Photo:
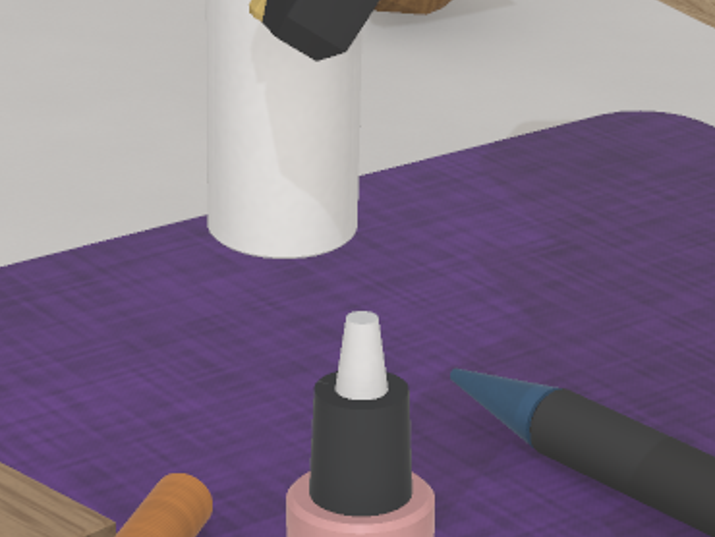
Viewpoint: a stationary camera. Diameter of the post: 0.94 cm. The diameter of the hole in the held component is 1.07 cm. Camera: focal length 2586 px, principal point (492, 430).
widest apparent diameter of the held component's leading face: 149 px
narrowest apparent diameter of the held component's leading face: 65 px
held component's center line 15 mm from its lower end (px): (284, 64)
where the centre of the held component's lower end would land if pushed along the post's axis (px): (283, 314)
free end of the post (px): (362, 317)
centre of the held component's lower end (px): (282, 226)
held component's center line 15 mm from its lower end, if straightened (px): (281, 60)
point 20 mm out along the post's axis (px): (364, 100)
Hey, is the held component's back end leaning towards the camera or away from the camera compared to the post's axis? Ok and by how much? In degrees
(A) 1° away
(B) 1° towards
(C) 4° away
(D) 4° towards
D
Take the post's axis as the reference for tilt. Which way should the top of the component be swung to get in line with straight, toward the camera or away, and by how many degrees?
Away from the camera, 4°
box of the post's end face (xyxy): [346, 311, 378, 324]
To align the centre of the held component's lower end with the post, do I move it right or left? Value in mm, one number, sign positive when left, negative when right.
-7
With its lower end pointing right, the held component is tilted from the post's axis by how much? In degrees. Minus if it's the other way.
-1
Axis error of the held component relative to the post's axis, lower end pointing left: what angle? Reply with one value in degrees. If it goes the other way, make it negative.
+1
